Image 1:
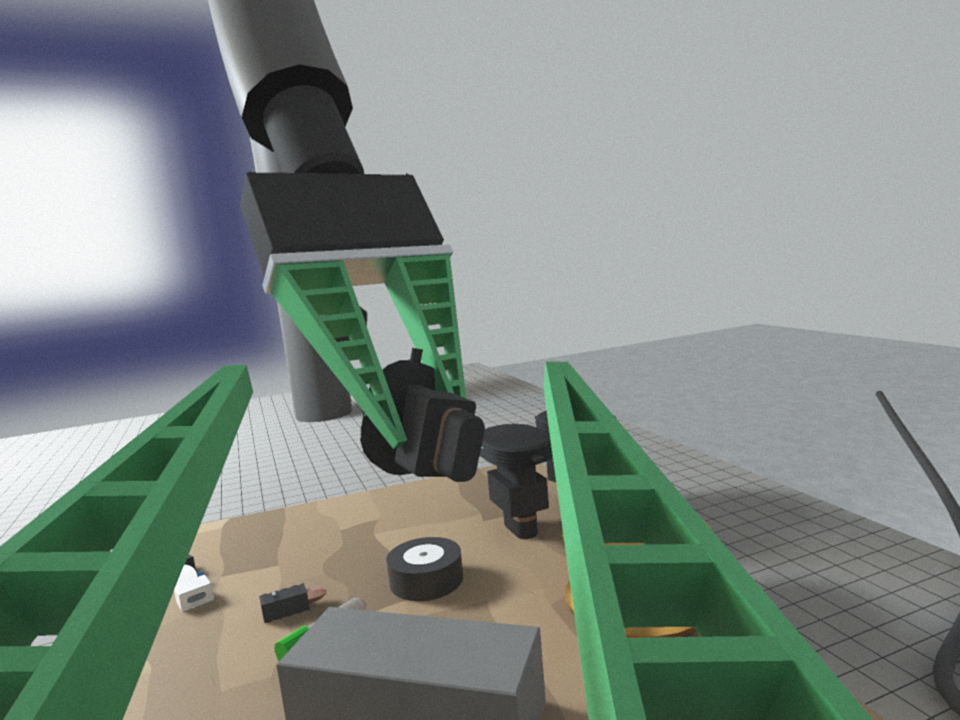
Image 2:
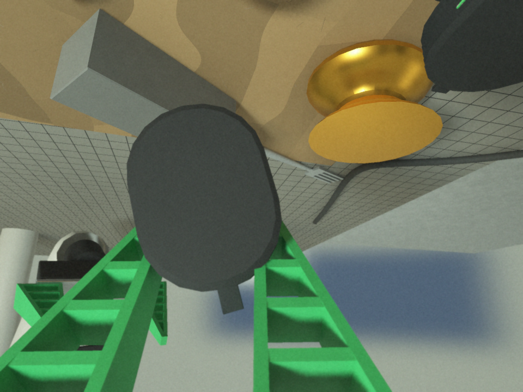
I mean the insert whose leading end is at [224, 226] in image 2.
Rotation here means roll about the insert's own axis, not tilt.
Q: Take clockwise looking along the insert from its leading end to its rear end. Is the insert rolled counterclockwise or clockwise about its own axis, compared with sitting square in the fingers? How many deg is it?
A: 15° clockwise
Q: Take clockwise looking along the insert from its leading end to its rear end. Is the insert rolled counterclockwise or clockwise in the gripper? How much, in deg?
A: 15° clockwise
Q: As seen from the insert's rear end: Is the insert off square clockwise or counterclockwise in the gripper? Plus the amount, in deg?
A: 15° counterclockwise
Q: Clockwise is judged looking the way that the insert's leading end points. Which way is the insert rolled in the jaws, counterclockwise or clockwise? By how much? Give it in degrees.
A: 15° counterclockwise
